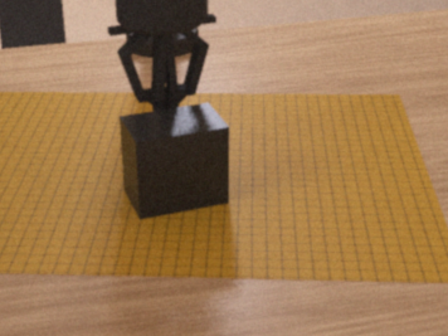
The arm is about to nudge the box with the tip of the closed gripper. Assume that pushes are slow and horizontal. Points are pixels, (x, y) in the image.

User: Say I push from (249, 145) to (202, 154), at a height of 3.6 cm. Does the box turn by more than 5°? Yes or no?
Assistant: No
